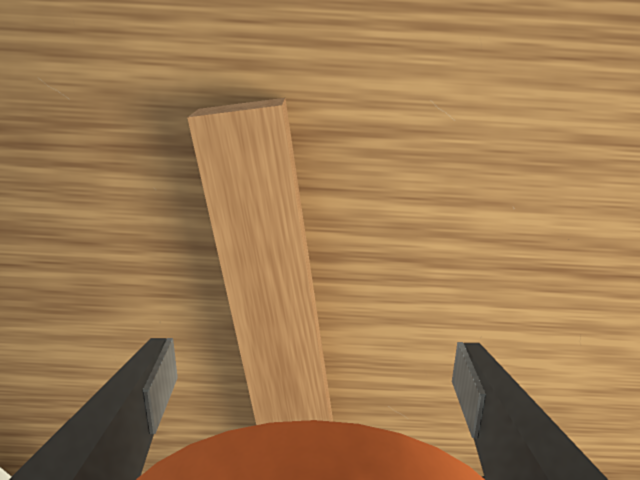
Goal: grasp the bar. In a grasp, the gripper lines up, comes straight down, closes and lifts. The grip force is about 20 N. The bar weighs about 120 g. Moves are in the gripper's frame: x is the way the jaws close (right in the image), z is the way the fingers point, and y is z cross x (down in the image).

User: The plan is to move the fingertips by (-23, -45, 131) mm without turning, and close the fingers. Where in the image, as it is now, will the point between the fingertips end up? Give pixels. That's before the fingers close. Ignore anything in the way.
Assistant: (269, 105)

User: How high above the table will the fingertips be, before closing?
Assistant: 9 mm

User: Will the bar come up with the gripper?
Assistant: Yes.

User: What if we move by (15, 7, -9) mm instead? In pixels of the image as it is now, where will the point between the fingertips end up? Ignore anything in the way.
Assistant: (374, 406)

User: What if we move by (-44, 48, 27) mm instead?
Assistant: (187, 426)

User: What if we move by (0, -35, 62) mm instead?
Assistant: (317, 165)

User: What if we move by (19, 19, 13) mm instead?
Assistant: (377, 386)

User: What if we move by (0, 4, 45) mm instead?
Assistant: (316, 288)

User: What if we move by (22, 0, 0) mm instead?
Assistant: (398, 360)

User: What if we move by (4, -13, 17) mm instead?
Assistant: (329, 285)

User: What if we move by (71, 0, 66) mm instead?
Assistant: (503, 256)
